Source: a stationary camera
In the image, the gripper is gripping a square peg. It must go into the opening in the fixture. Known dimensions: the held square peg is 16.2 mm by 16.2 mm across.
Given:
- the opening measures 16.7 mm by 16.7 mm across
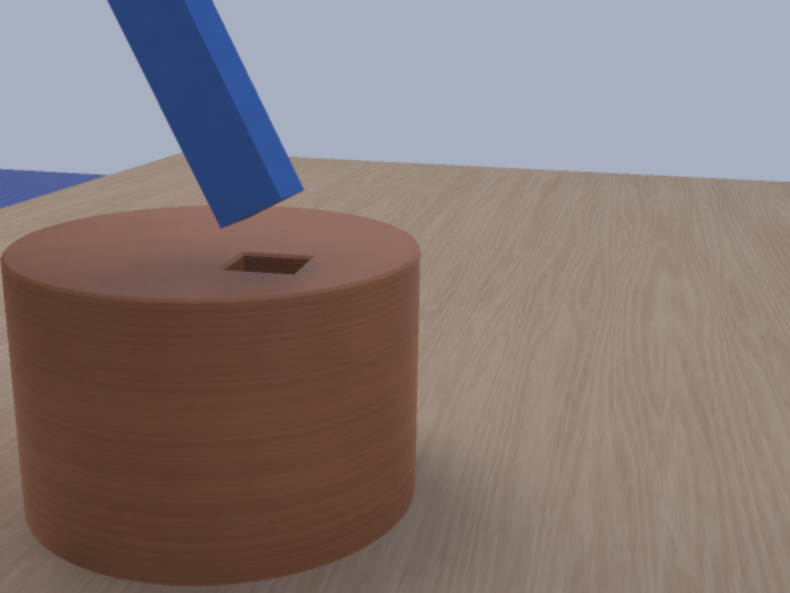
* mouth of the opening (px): (266, 262)
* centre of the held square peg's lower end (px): (263, 209)
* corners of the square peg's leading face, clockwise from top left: (220, 228), (281, 198), (304, 190), (247, 218)
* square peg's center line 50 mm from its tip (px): (164, 6)
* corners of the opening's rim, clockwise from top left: (220, 269), (243, 252), (310, 256), (291, 273)
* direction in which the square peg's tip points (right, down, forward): [0.43, 0.90, 0.10]
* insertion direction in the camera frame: [-0.02, 0.96, 0.28]
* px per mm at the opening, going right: 4.3
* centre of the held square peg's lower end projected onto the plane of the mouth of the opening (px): (264, 264)
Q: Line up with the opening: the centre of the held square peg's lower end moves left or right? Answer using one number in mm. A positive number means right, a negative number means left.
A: 0.5
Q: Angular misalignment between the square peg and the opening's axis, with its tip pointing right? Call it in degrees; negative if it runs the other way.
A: 25
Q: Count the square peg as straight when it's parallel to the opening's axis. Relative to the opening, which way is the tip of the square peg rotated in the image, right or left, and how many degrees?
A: Right, 25 degrees
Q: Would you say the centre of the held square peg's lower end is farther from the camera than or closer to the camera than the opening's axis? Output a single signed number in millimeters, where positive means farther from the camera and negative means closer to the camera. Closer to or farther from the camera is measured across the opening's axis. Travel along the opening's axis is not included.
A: -1.7
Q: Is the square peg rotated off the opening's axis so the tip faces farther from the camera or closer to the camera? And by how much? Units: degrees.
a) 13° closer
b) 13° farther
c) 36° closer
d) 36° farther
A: a
